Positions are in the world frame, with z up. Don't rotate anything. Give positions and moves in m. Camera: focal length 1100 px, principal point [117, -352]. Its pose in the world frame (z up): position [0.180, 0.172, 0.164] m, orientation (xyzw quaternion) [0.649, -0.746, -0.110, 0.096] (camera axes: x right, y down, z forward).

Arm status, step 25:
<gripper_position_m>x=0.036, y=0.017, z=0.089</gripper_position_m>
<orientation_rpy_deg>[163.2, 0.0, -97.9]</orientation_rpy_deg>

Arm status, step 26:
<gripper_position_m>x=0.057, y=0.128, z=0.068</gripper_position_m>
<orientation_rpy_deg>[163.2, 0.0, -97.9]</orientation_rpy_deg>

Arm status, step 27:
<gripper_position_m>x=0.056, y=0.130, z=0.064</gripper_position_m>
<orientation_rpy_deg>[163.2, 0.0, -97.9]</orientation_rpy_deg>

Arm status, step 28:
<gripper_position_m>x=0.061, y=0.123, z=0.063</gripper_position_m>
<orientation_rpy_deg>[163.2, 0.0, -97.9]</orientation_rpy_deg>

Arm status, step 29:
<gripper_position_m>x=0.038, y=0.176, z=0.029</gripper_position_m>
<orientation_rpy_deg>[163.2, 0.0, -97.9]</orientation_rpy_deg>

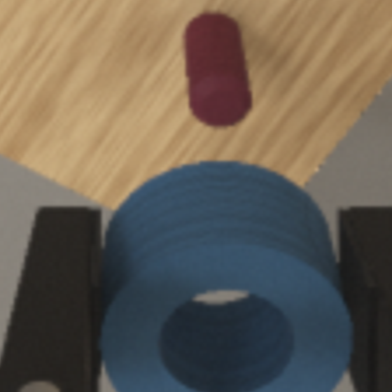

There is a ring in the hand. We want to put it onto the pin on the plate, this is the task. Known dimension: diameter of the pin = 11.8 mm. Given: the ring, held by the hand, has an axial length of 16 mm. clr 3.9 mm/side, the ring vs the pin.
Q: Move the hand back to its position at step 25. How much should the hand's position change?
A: x=-0.002, y=-0.159, z=0.060
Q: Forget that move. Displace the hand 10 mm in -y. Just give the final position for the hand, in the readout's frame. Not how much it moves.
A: x=0.038, y=0.166, z=0.029
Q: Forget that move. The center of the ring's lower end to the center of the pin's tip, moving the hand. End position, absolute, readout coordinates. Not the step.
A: x=0.040, y=0.172, z=-0.001
